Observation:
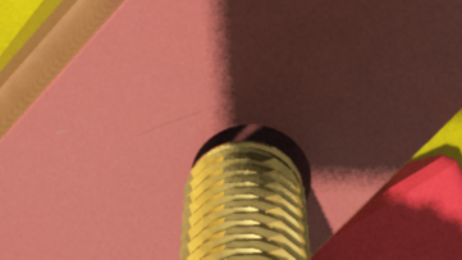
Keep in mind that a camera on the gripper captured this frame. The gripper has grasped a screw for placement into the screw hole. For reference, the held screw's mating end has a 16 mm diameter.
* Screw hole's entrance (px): x=251, y=179
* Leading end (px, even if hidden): x=244, y=188
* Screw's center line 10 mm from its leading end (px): x=245, y=236
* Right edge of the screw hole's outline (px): x=311, y=183
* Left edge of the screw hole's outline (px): x=190, y=174
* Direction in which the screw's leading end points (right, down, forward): [-0.04, -0.37, 0.93]
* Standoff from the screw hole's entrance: 2.5 mm
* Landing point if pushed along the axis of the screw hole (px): x=245, y=179

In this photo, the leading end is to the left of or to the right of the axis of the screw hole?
Left

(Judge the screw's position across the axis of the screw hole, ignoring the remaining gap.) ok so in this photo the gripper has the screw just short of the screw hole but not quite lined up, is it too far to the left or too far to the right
too far to the left

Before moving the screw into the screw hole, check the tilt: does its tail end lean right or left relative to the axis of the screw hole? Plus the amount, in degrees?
3 degrees right

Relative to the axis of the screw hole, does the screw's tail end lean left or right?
Right

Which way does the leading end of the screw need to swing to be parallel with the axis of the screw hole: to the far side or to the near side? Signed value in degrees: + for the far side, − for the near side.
5
